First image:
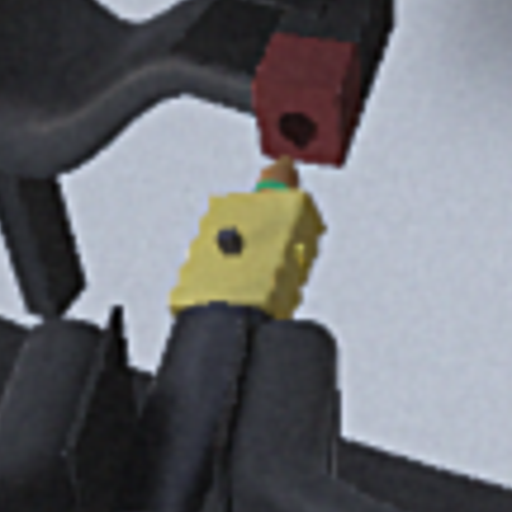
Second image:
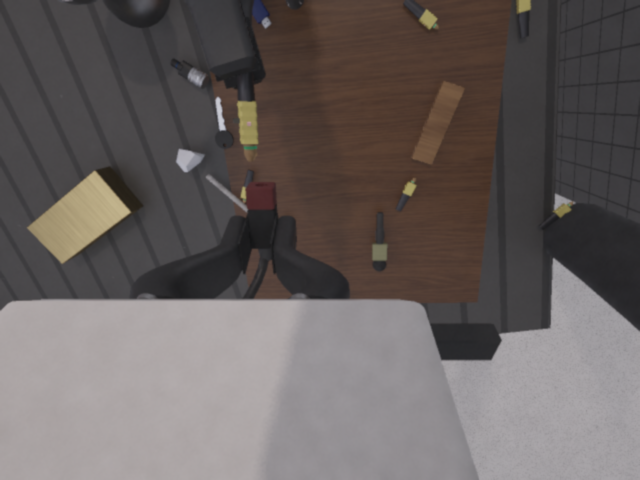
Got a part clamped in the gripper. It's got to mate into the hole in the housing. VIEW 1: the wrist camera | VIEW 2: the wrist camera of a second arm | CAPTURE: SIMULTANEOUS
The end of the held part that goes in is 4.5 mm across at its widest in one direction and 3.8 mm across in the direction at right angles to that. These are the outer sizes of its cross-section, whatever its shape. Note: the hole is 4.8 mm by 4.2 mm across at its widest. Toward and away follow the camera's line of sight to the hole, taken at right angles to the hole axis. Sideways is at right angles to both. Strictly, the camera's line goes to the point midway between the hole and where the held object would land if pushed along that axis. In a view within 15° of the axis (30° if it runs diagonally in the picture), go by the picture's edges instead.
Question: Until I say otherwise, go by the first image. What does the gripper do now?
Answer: Twist the part 15.9° clockwise, as seen from its tail end. Move the part 3.6 mm farther from the camera. Then push it straight in.
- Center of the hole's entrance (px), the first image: (298, 128)
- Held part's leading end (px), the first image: (287, 162)
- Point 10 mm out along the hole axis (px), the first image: (269, 199)
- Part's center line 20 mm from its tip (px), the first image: (225, 326)
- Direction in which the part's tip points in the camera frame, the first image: [0.20, -0.78, 0.59]
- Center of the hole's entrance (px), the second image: (260, 184)
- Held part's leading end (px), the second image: (250, 161)
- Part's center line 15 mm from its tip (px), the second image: (247, 116)
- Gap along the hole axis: 8.2 mm
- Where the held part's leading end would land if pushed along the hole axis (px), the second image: (252, 183)
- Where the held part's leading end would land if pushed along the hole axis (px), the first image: (310, 104)
